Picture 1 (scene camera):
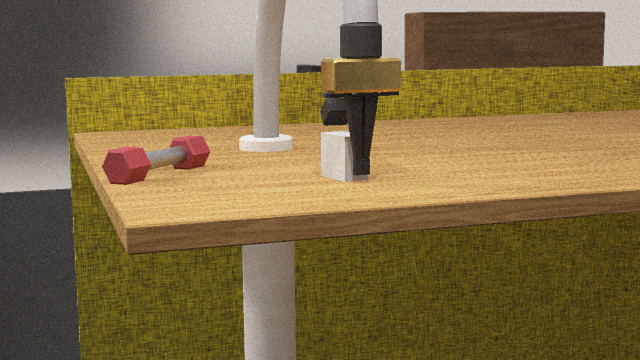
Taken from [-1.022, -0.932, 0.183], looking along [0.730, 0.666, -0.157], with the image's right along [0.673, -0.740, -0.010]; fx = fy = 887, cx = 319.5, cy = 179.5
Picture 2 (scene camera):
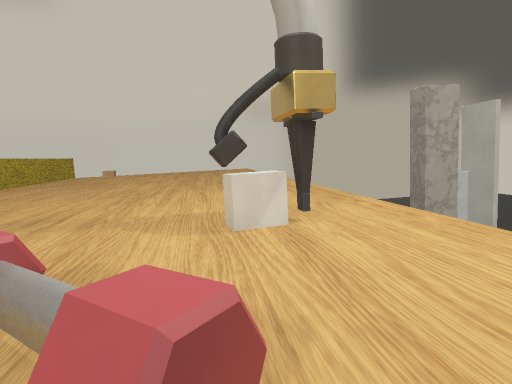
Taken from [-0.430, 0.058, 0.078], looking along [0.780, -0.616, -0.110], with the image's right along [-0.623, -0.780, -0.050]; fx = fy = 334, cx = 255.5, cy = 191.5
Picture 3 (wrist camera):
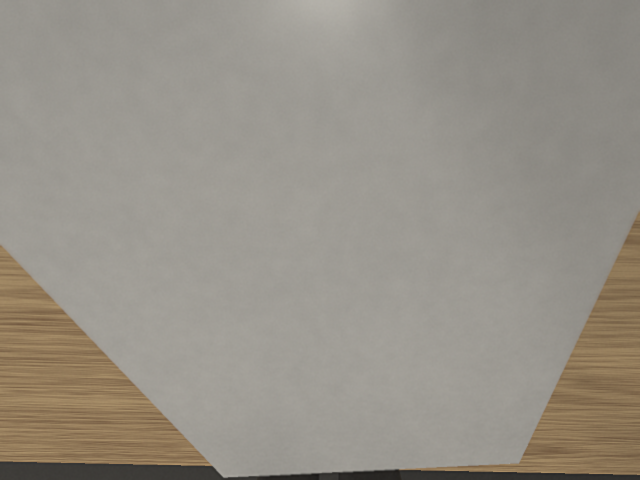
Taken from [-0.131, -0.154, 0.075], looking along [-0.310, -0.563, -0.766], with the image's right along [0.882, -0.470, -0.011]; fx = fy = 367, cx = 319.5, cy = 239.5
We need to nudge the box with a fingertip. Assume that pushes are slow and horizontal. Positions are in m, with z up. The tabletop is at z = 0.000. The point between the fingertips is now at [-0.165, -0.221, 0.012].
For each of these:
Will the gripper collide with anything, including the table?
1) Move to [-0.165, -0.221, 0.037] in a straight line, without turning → No.
